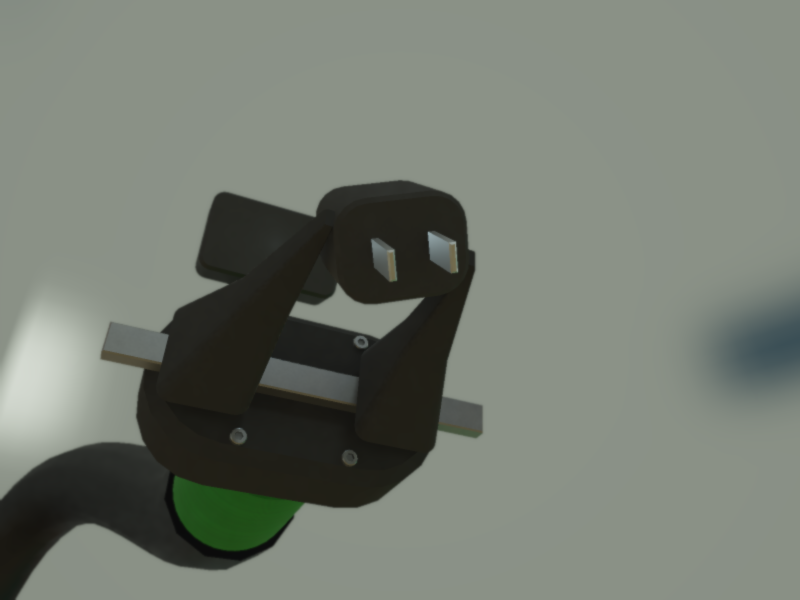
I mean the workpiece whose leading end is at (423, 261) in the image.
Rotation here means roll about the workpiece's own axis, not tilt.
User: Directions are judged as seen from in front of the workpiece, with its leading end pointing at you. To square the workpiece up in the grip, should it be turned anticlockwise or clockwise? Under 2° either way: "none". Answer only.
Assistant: Clockwise
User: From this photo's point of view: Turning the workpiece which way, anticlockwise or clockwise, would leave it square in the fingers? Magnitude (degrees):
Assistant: Clockwise, 22°
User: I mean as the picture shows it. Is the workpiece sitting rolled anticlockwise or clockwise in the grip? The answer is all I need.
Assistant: Anticlockwise
